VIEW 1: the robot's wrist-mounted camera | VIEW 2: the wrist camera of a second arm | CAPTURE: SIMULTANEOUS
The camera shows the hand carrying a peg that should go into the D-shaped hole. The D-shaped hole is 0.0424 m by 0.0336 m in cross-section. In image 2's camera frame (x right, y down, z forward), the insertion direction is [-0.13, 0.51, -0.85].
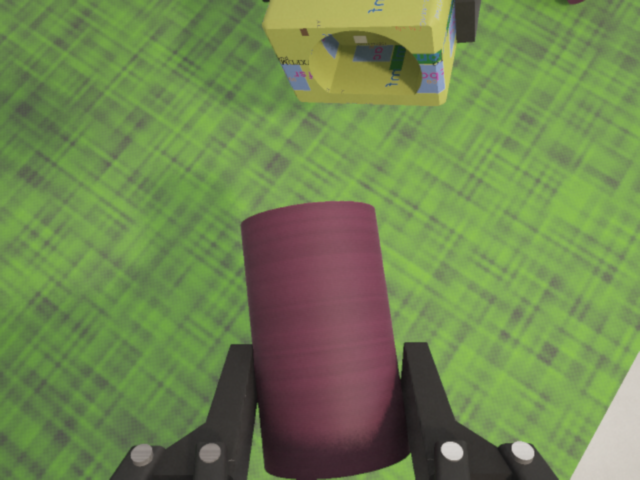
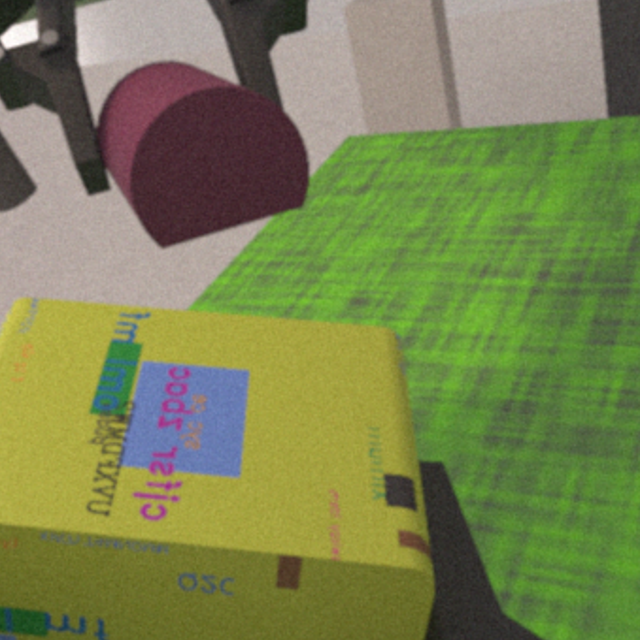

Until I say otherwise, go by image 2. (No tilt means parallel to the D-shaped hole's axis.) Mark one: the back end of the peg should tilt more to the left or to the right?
right

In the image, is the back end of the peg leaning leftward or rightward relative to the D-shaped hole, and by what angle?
Leftward, 15°

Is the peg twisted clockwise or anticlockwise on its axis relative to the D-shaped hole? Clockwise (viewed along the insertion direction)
Clockwise

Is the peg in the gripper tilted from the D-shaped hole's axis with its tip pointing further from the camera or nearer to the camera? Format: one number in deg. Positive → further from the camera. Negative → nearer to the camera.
-18

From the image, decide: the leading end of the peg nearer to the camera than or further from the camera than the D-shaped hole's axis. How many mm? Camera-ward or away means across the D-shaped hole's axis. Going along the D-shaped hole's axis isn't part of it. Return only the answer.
Nearer, 13.7 mm

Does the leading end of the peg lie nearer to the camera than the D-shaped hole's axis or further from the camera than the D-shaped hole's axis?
Nearer

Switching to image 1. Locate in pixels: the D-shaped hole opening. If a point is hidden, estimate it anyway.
(364, 72)

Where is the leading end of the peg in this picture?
(308, 218)

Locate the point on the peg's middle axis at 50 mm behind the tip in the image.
(328, 388)

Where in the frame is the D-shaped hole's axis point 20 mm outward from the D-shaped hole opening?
(352, 118)

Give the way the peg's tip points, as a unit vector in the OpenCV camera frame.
[-0.12, -0.98, 0.18]

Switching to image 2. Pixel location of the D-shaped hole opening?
(182, 422)

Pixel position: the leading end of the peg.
(221, 179)

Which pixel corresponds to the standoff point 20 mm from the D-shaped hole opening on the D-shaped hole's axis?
(194, 352)

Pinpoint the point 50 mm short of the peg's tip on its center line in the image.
(179, 142)

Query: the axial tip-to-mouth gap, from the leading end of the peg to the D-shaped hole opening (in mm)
66.1 mm

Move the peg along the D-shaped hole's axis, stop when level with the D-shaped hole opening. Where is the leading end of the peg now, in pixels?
(189, 358)

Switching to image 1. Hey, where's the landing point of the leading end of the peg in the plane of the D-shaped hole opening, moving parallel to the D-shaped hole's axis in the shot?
(354, 46)

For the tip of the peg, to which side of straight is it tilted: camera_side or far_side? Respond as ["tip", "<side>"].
["tip", "camera_side"]

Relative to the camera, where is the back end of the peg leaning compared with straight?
Away from the camera
